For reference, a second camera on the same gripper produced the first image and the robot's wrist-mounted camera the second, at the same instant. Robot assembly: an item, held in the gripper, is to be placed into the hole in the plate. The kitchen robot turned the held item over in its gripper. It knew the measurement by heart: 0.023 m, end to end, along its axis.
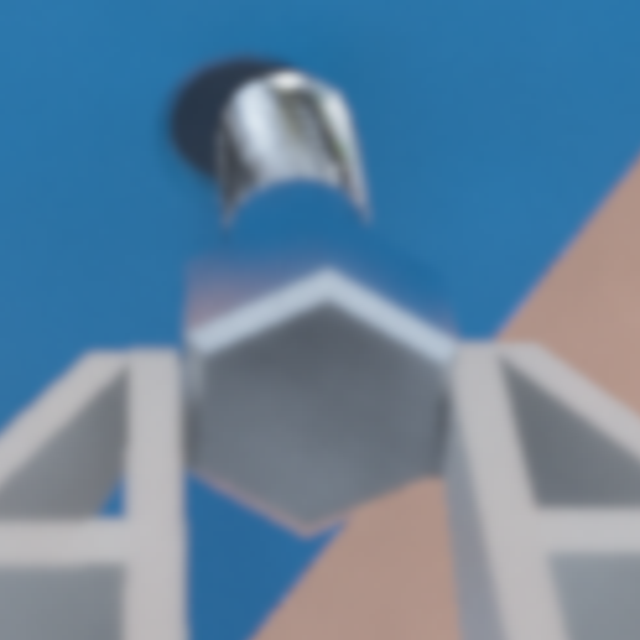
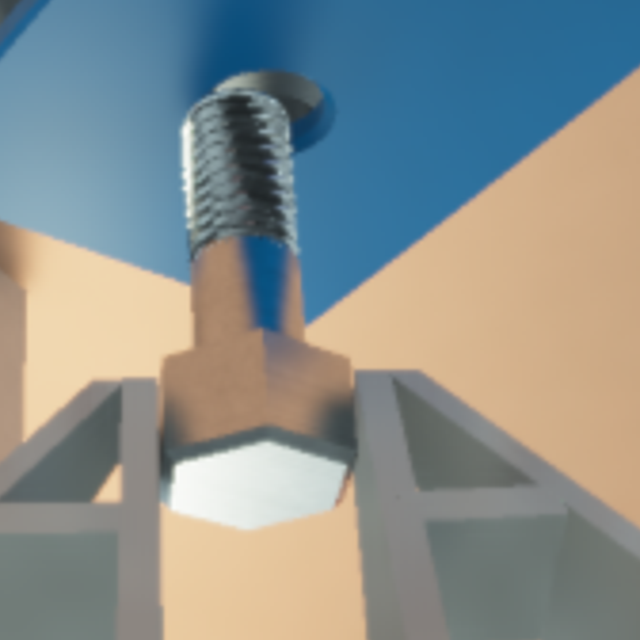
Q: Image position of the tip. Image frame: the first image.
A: (285, 135)

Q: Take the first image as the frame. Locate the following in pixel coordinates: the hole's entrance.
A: (244, 135)

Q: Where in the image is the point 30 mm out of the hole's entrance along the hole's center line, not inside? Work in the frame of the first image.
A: (275, 529)

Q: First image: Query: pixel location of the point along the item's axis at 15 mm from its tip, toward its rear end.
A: (304, 301)

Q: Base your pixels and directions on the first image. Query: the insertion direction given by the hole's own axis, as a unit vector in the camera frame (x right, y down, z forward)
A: [0.03, -0.42, 0.91]

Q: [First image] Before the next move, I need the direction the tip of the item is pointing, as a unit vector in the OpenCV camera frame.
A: [0.03, -0.42, 0.91]

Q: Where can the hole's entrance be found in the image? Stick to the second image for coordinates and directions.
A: (266, 116)

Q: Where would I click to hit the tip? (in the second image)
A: (235, 119)

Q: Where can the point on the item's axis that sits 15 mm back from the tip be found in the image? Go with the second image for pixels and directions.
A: (249, 346)

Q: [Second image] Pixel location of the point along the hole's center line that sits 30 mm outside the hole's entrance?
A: (301, 613)

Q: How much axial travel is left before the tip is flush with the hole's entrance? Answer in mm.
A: 0.2 mm

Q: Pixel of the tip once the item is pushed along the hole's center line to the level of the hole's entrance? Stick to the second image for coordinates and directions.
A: (235, 117)

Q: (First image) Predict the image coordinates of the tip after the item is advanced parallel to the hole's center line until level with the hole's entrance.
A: (285, 133)

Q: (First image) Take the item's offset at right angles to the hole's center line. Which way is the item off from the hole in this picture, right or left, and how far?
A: Right, 1.8 mm

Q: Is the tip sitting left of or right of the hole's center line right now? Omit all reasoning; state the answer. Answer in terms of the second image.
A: left

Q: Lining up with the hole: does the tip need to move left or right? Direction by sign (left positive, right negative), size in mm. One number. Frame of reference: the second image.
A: -1.8
